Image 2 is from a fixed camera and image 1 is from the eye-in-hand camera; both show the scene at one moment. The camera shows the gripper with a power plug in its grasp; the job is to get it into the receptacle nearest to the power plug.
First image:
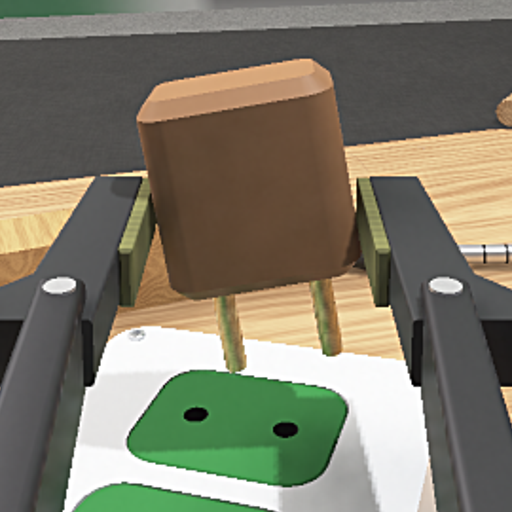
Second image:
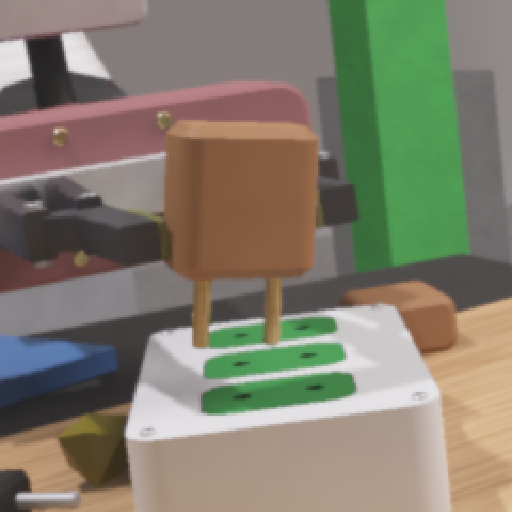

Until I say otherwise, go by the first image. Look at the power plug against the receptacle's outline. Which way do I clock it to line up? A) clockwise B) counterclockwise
A

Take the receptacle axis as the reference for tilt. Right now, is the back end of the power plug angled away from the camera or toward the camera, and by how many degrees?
Away from the camera, 2 degrees

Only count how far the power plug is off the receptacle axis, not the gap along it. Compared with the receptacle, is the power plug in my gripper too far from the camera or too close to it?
It's too close to the camera.

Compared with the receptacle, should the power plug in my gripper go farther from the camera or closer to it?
It should go farther from the camera.

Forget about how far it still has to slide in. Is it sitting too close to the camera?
Yes

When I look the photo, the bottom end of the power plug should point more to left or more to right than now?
left

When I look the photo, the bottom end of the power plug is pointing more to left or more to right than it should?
right

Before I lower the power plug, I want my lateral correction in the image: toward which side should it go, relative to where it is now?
The left.

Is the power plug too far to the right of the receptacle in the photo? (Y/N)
Y

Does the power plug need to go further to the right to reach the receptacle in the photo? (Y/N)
N
